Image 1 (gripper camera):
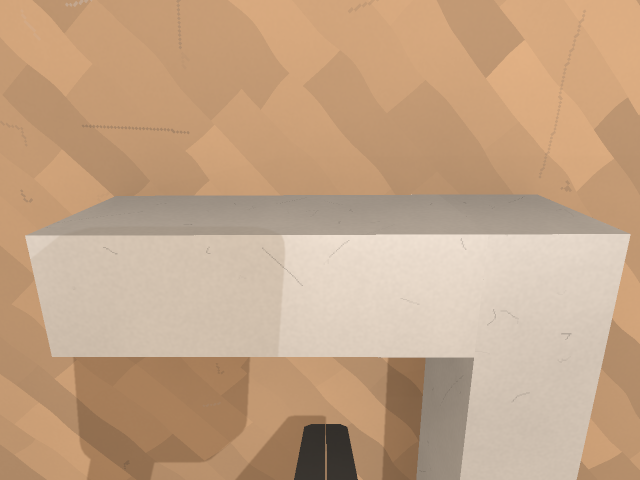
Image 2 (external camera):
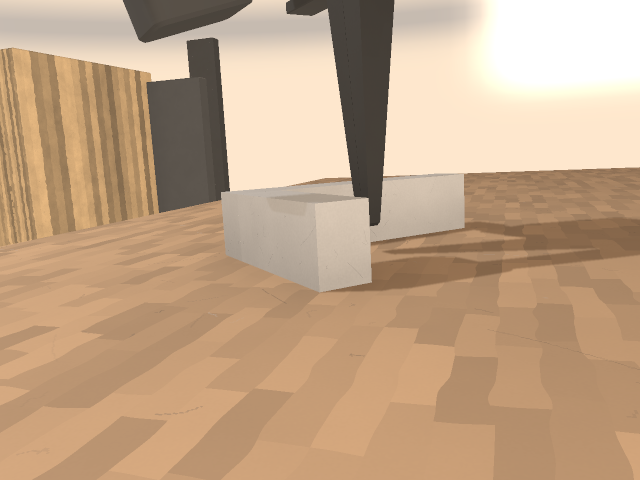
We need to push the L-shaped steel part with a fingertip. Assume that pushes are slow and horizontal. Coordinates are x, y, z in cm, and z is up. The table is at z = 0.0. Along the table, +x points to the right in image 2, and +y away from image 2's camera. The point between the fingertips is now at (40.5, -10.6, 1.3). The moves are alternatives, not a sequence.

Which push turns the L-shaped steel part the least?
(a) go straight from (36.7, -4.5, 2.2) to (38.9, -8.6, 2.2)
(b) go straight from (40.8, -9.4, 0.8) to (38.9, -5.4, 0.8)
(a)
